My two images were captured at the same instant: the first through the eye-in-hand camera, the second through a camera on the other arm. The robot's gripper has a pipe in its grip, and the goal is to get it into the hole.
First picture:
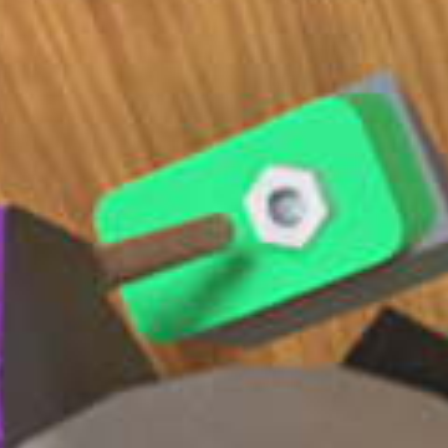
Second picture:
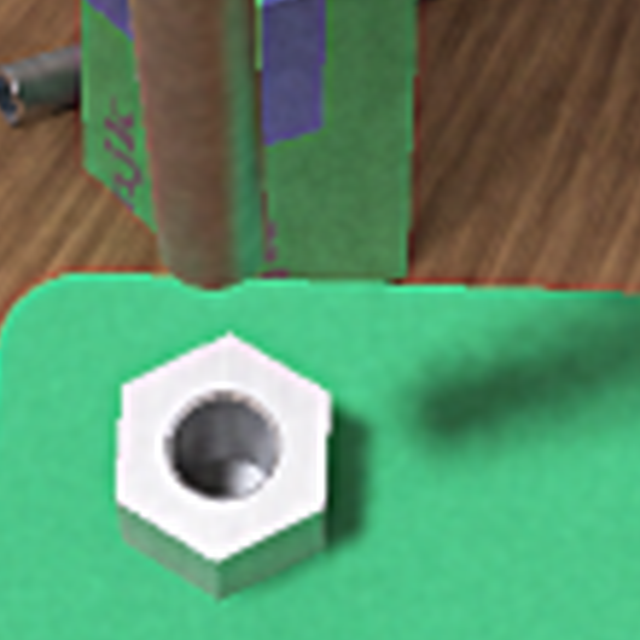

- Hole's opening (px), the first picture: (284, 207)
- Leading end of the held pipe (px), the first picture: (217, 232)
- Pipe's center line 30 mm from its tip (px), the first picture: (138, 257)
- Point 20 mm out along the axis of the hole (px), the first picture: (245, 219)
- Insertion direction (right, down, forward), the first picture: [0.50, 0.00, 0.87]
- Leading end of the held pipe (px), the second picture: (213, 239)
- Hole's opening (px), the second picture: (222, 445)
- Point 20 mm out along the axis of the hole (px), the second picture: (212, 327)
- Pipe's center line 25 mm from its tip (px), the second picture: (196, 36)
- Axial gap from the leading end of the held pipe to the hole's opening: 31.9 mm
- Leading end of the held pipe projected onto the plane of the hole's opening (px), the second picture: (230, 439)
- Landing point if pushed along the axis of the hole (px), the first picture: (283, 210)
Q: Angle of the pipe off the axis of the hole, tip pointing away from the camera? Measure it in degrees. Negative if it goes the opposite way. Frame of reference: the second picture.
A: 0
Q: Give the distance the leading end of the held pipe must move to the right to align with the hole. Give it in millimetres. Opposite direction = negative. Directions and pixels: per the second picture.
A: -0.5
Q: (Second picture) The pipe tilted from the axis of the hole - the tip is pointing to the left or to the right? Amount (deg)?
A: 0°
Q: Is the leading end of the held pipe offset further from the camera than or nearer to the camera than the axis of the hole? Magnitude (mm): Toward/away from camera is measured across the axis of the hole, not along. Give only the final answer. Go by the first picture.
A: Further, 0.4 mm
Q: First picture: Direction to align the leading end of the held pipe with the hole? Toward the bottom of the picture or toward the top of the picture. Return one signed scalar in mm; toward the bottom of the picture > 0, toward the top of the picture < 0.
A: -0.5
